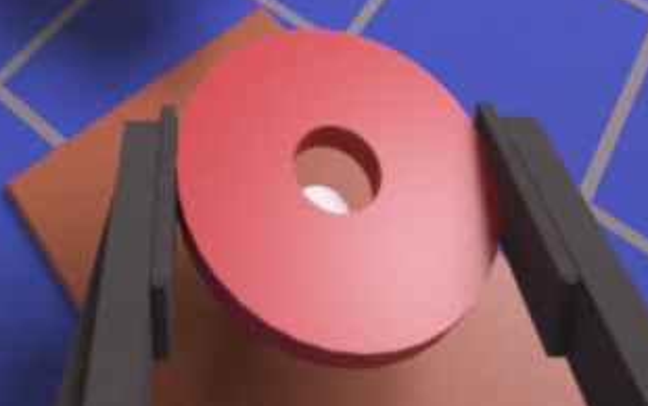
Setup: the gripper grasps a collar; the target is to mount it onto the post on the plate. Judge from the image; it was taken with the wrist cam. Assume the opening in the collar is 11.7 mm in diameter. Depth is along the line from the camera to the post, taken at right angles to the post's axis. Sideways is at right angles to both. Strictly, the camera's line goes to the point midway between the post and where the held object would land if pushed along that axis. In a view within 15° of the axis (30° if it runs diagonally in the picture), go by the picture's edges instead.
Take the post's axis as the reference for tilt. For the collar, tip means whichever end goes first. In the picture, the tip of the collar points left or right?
left
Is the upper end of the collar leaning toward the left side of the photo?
No
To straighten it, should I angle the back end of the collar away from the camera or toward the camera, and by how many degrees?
Toward the camera, 4 degrees
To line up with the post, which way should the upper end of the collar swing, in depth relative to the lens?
Toward the lens
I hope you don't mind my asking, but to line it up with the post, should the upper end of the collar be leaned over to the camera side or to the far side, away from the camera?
Camera side
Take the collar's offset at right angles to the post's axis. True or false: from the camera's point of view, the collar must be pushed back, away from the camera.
False
